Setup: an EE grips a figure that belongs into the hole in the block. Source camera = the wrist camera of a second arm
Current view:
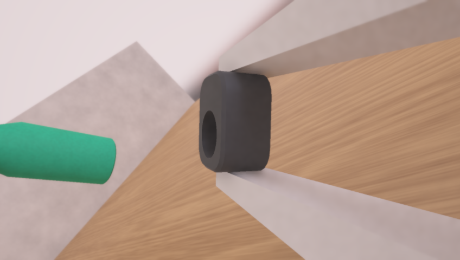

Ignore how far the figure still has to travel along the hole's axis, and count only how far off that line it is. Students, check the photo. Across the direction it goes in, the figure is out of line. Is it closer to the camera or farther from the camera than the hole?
Farther
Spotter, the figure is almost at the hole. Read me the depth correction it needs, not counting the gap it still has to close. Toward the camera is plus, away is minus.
+8.9 mm
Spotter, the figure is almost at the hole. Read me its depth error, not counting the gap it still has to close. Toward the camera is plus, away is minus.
-8.9 mm
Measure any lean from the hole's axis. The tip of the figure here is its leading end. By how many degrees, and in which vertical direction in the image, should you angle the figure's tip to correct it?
10° up
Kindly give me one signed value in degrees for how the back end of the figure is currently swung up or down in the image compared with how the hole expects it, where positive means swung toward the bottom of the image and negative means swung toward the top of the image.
-10°
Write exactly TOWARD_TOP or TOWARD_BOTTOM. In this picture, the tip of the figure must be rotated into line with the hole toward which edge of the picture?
TOWARD_TOP
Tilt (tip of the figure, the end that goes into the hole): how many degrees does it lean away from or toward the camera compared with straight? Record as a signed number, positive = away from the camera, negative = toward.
19°
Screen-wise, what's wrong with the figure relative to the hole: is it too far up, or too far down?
It's too far down on the screen.
